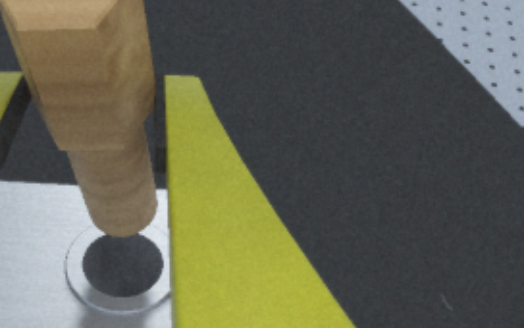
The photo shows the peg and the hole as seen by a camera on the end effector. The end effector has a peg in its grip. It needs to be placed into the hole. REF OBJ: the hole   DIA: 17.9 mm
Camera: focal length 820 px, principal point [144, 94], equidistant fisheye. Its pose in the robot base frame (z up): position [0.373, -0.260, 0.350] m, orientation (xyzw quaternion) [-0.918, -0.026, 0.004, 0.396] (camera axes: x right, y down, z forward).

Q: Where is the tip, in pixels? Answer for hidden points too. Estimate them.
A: [122, 204]
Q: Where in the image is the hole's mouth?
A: [122, 263]
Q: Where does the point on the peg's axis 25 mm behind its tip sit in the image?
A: [106, 144]
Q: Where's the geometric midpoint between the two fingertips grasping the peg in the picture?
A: [93, 83]
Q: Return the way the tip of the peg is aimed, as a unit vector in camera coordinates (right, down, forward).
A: [0.09, 0.55, 0.83]
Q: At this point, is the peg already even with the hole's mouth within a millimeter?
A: No
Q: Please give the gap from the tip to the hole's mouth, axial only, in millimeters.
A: 15.7
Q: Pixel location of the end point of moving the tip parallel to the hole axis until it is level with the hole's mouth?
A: [123, 249]
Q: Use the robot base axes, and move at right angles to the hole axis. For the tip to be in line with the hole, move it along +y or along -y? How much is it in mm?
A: 3.8 mm -y
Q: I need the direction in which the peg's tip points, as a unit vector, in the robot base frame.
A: [0.10, 0.23, -0.97]
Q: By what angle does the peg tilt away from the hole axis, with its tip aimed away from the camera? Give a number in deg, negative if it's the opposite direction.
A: 13
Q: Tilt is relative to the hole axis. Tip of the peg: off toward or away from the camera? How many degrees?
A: Away, 13°
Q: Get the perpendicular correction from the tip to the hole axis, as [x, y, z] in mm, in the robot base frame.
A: [0.2, -3.8, 0.0]
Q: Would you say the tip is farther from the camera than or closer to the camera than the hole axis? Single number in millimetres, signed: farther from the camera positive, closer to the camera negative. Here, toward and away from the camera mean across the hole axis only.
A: 3.8
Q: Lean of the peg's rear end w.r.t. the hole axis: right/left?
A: Left
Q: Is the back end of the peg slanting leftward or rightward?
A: It slants leftward.
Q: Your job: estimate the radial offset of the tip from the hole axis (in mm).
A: 3.8
